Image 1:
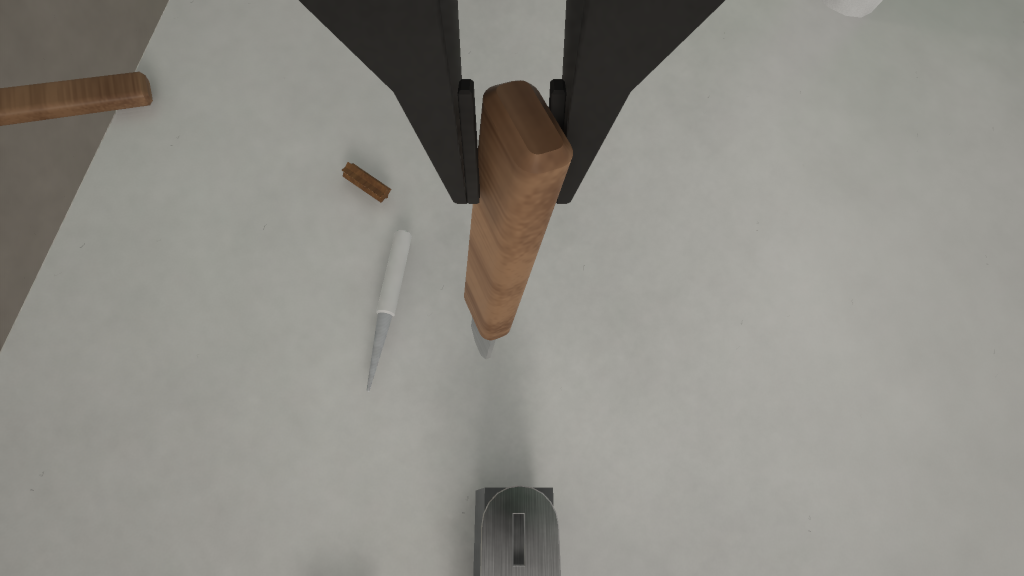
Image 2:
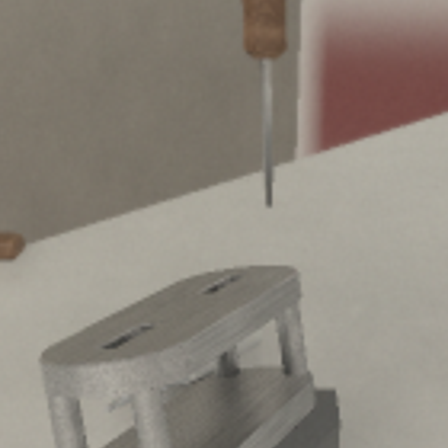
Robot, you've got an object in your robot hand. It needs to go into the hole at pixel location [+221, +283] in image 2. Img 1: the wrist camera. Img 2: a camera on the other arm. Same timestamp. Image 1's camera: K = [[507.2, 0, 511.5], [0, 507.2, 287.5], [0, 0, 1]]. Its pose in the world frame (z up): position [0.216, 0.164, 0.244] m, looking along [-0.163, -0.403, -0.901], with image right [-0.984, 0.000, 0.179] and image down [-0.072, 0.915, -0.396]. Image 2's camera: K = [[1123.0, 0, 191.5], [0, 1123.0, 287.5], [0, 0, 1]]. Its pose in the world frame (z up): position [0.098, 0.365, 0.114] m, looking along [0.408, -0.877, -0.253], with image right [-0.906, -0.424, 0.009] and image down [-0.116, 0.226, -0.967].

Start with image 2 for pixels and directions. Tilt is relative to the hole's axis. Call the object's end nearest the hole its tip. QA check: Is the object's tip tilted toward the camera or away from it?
The tip is tilted 2° away from the camera.
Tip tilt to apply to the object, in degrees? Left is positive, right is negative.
-7°
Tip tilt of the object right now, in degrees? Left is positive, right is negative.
+7°
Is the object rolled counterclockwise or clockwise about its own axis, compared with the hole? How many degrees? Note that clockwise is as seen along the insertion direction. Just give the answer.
25° counterclockwise
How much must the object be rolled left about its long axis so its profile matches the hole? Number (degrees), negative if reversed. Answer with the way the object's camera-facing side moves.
25
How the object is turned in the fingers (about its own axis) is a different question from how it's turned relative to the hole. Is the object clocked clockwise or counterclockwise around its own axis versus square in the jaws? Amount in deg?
25° counterclockwise
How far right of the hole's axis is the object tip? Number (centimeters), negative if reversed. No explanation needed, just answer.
1.24
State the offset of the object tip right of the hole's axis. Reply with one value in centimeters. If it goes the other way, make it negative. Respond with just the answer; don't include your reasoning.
1.24
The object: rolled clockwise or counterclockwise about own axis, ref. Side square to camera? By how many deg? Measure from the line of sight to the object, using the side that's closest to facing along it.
Can't tell exactly from this view: probably between 17° clockwise and 11° counterclockwise. I'd look again from closer, or from another side.
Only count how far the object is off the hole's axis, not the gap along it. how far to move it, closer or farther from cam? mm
closer, 64.0 mm
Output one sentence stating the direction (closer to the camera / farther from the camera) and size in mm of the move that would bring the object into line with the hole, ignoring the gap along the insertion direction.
Move it 64.0 mm closer to the camera.
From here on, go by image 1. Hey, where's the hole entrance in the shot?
(518, 539)
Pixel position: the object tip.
(479, 348)
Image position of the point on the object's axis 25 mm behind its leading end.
(484, 325)
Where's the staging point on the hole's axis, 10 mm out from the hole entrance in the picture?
(519, 540)
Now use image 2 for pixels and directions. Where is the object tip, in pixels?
(268, 206)
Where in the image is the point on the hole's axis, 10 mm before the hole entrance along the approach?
(214, 232)
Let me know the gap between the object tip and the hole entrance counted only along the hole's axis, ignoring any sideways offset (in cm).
0.60
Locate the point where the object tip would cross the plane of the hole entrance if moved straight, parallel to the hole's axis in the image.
(272, 229)
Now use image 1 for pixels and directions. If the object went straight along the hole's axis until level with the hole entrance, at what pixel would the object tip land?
(480, 353)
